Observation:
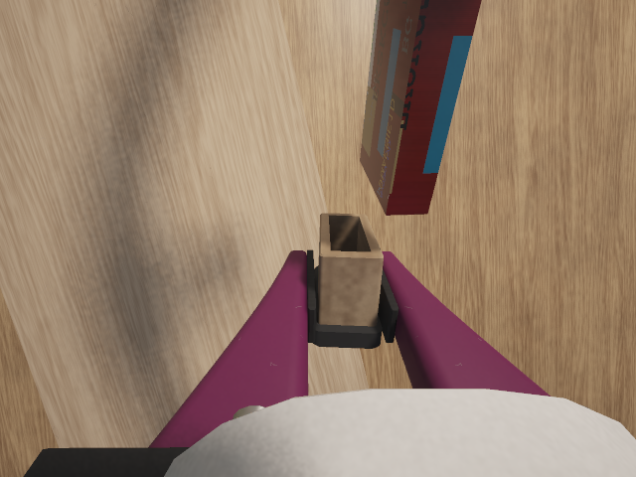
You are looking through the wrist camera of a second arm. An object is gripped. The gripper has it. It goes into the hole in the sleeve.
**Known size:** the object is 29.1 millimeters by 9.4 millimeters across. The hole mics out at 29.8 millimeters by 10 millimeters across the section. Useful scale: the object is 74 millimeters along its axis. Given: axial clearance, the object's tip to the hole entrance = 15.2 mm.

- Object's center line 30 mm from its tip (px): (411, 50)
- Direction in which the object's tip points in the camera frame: [-0.01, 0.81, 0.58]
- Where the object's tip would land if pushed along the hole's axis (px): (383, 240)
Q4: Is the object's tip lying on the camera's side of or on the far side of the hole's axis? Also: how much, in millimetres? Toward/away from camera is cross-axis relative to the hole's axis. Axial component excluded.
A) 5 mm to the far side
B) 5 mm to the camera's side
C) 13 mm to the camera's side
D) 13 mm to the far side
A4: B
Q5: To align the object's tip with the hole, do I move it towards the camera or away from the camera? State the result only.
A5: Away
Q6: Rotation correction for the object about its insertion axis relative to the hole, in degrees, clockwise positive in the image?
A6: +6
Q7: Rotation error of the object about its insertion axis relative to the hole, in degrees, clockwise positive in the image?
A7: -6
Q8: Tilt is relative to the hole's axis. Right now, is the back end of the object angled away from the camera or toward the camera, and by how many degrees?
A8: Toward the camera, 15 degrees
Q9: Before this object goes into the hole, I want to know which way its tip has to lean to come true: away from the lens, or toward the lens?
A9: Toward the lens
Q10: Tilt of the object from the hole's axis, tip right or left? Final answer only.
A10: Left
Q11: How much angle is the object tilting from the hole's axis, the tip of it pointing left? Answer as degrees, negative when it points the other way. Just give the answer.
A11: 2
